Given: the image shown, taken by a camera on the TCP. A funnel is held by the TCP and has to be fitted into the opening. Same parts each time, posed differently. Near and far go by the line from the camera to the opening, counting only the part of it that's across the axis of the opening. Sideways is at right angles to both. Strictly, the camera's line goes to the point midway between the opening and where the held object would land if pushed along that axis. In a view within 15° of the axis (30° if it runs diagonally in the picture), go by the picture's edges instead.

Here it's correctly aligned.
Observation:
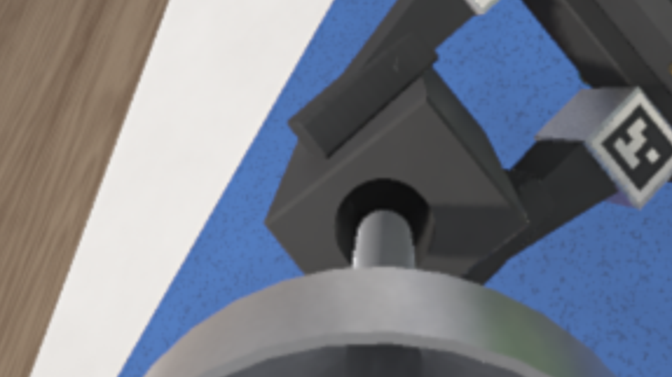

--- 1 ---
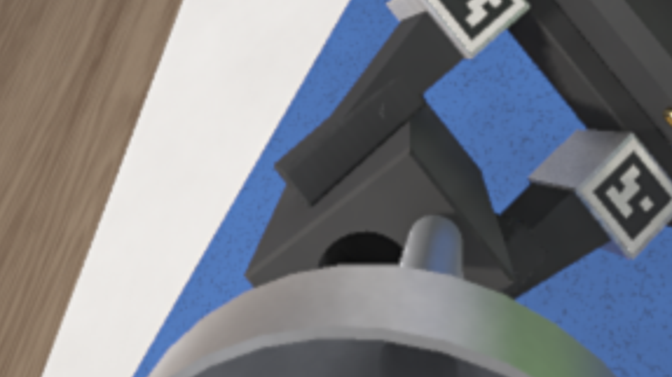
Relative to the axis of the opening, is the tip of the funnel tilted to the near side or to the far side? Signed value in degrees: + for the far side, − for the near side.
0.3
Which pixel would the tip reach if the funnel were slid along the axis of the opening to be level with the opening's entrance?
(435, 238)

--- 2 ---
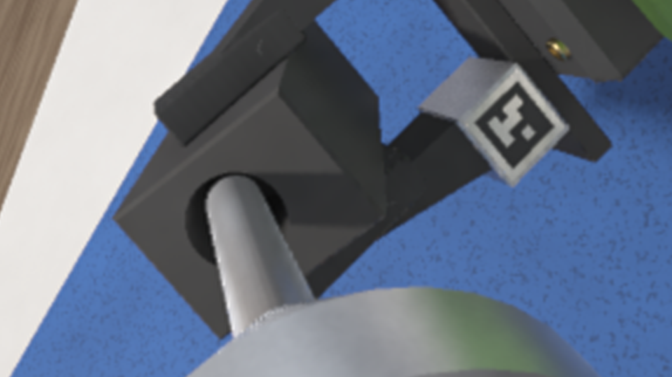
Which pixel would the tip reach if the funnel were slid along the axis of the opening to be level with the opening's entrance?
(235, 197)

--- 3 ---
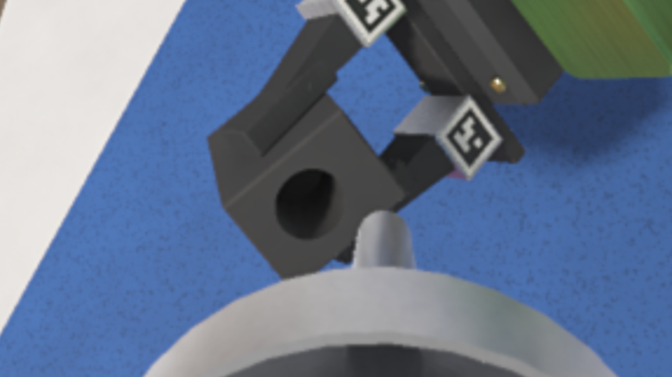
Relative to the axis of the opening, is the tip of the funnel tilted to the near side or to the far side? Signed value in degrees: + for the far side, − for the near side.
9.0
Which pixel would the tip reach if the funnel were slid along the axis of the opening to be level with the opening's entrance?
(314, 138)

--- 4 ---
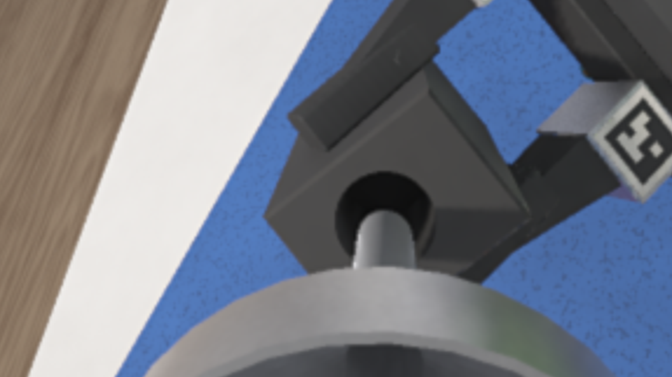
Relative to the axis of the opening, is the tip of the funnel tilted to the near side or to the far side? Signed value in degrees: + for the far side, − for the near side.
0.0
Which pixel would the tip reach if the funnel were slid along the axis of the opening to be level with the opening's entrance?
(385, 231)

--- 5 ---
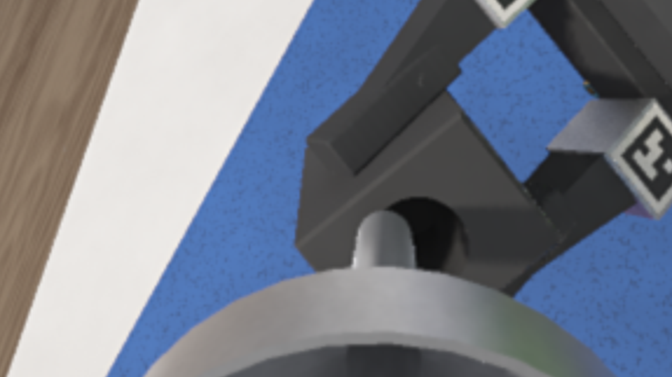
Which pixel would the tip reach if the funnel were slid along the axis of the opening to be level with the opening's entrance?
(383, 233)

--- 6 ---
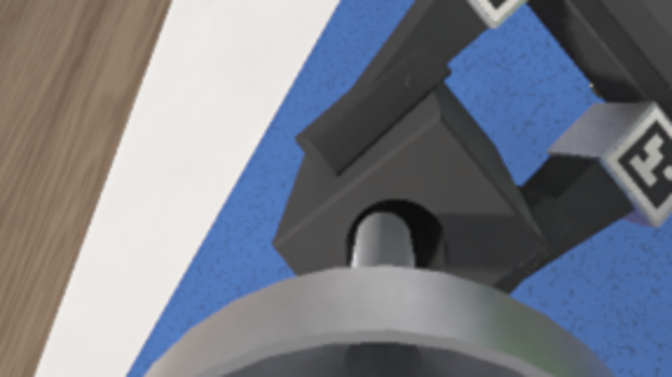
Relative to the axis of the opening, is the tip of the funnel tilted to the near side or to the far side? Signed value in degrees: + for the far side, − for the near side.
0.2
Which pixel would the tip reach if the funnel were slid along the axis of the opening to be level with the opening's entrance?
(383, 238)
